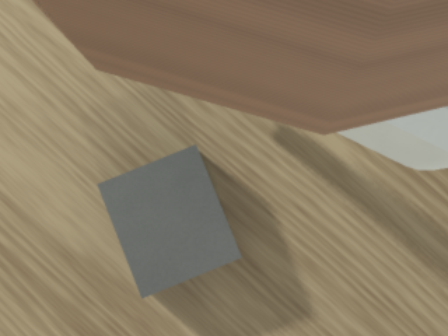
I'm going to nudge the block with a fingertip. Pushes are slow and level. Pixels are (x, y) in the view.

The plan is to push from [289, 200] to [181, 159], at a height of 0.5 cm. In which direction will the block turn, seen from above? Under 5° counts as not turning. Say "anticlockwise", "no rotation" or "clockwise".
anticlockwise
